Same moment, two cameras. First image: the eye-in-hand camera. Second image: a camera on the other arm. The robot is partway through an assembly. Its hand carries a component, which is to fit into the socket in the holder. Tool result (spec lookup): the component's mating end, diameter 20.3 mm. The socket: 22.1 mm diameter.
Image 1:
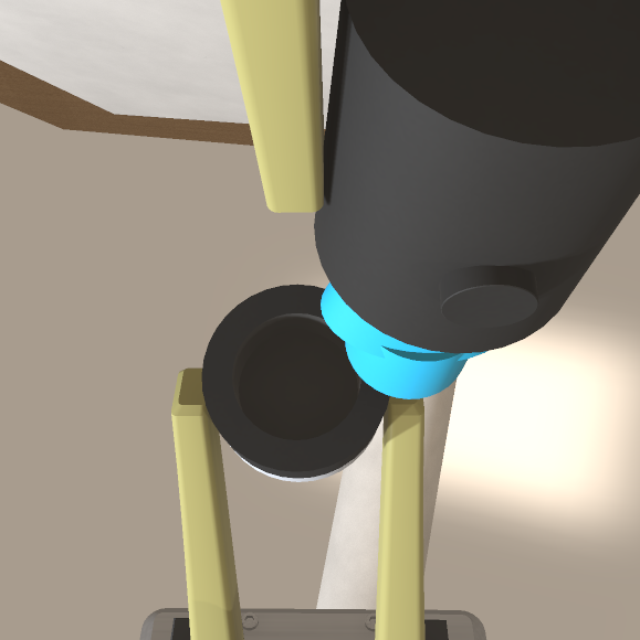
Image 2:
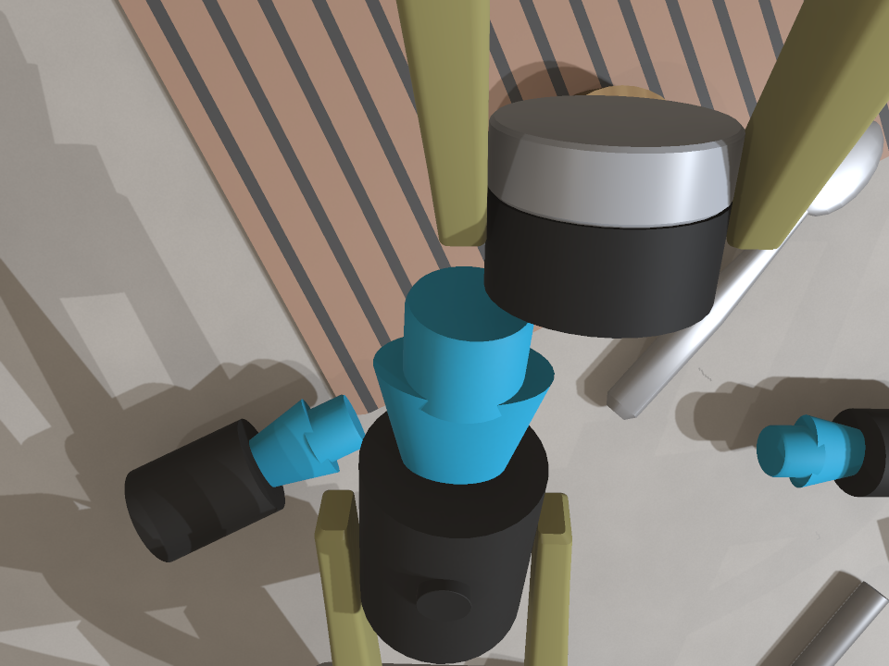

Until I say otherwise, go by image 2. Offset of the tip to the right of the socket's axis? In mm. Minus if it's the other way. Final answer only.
-18.4
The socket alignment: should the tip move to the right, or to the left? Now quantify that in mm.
right, 18.4 mm
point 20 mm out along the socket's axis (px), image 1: (293, 350)
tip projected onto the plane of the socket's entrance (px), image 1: (402, 350)
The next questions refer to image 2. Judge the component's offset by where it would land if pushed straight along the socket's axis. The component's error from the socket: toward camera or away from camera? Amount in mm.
Away from camera, 3.0 mm.
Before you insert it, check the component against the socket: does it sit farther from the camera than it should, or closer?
Farther
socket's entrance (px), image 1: (296, 375)
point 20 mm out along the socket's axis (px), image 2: (583, 402)
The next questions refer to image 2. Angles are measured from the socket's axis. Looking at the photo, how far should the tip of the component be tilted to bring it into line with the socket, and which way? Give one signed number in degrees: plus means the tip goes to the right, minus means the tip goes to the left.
-4.7°
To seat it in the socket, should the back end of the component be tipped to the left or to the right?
right
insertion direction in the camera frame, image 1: [0.04, 0.26, 0.96]
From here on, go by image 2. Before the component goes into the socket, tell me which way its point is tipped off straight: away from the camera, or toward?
Toward
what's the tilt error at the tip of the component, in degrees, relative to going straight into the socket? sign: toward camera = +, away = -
+11.3°
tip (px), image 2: (470, 301)
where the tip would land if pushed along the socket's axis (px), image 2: (471, 270)
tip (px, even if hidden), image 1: (405, 344)
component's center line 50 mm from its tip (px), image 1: (470, 169)
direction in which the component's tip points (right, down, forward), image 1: [-0.03, 0.45, 0.89]
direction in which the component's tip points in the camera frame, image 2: [0.06, -0.77, -0.63]
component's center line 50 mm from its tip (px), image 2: (449, 505)
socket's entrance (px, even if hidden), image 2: (596, 285)
